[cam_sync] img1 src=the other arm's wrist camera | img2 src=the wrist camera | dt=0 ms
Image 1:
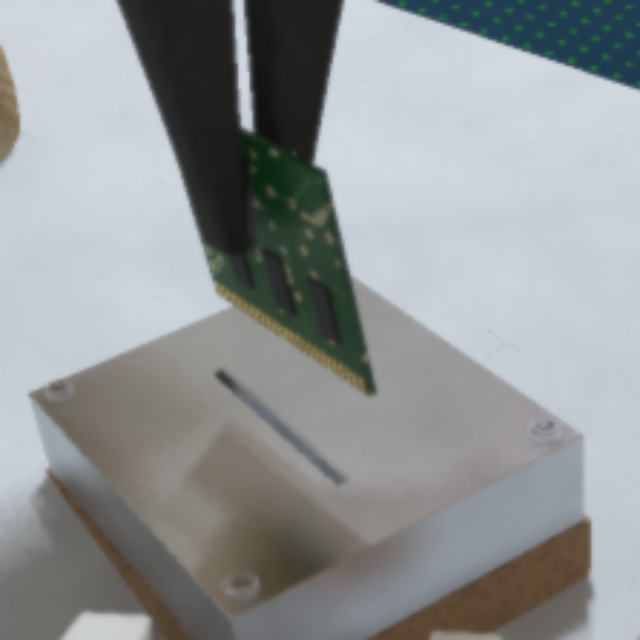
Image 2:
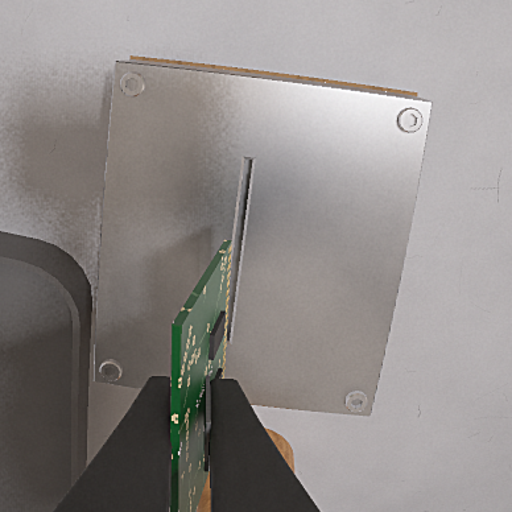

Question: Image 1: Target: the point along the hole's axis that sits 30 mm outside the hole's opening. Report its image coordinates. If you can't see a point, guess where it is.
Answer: x=256, y=301
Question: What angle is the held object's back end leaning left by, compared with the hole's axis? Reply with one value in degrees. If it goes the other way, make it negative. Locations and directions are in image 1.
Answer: +5.3
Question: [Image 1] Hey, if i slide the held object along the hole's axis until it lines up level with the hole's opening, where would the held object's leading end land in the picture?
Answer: x=308, y=451
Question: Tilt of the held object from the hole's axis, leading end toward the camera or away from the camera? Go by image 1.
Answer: away
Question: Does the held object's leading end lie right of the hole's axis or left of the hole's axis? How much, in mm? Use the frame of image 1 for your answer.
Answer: right, 5.7 mm
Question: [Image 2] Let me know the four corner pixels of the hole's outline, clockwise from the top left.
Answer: x=244, y=159, x=252, y=160, x=229, y=342, x=221, y=341
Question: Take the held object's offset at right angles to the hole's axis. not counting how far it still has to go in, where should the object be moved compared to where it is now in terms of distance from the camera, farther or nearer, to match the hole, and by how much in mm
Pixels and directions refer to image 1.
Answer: farther, 12.1 mm
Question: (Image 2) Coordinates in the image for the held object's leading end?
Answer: x=222, y=344
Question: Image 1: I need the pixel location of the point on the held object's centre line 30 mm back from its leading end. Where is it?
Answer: x=257, y=210
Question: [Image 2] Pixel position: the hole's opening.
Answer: x=236, y=255
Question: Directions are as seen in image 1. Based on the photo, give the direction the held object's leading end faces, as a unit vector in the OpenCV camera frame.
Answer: [0.20, 0.73, 0.65]
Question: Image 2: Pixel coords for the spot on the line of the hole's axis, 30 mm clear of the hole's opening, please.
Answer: x=229, y=296
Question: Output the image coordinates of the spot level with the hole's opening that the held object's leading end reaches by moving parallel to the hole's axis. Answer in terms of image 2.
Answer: x=229, y=301
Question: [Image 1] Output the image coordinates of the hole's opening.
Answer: x=276, y=421
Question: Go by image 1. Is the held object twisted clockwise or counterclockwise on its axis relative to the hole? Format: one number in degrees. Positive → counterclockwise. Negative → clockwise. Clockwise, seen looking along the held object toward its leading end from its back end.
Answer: +3.7
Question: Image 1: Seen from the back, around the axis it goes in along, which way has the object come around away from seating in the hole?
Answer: Counterclockwise
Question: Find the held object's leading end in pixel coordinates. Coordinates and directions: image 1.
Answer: x=292, y=341
